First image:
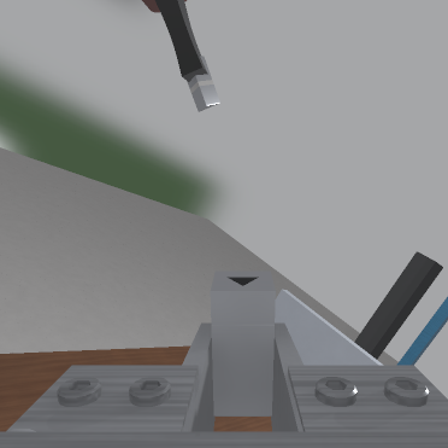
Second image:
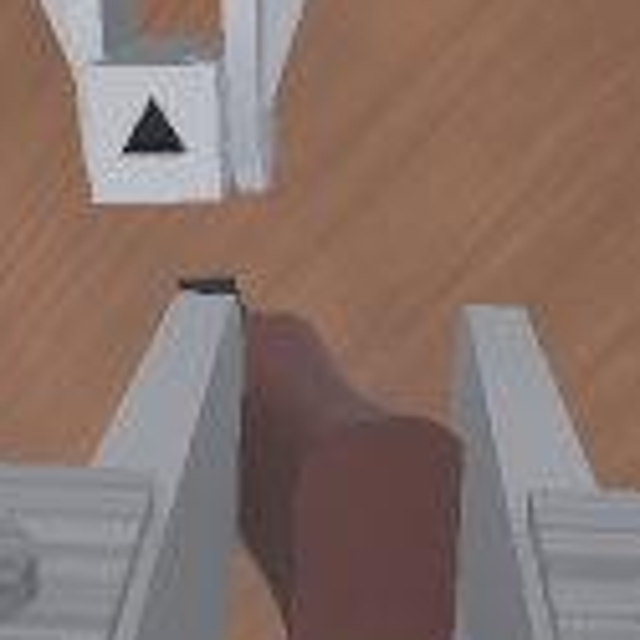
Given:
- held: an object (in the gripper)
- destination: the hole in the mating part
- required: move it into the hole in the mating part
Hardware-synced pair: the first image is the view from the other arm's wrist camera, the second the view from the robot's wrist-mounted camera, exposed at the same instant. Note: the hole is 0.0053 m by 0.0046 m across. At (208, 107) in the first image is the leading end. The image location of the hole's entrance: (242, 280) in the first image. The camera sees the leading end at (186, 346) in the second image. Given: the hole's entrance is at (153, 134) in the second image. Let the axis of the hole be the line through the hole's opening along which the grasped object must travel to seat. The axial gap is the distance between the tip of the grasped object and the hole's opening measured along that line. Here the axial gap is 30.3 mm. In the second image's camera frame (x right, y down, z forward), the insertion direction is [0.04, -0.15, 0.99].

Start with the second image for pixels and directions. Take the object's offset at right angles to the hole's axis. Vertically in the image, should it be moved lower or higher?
Higher

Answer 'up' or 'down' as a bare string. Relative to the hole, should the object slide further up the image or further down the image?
up

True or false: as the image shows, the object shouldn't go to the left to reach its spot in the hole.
False

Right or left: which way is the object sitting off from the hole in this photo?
right

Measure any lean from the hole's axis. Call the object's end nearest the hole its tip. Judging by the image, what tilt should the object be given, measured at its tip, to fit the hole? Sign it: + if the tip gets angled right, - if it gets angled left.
20.2°

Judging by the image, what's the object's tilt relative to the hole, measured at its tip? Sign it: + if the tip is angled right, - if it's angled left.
-20.2°
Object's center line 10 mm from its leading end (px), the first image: (187, 48)
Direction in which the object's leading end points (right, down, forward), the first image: [0.35, 0.88, 0.32]
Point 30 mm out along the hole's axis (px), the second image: (87, 202)
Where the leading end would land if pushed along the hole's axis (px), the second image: (231, 247)
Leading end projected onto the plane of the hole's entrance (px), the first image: (212, 265)
